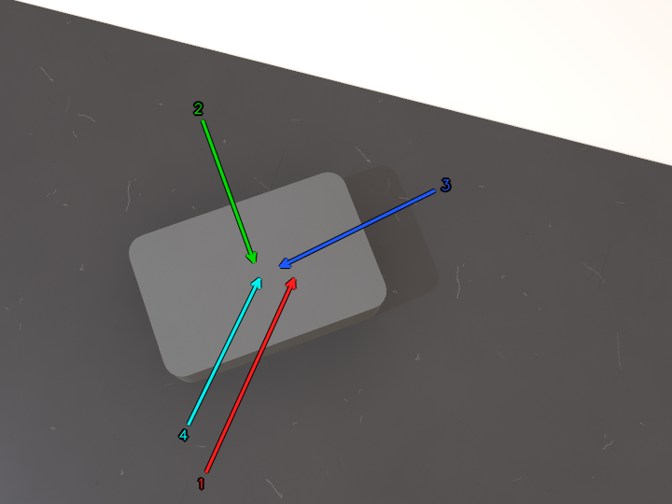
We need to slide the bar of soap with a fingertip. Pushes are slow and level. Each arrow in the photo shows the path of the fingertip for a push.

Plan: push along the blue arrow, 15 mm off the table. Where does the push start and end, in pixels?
From [434, 190] to [281, 266]

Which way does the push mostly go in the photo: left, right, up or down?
left

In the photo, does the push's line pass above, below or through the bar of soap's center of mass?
Through it

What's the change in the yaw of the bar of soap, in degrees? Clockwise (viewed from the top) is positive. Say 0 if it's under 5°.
0
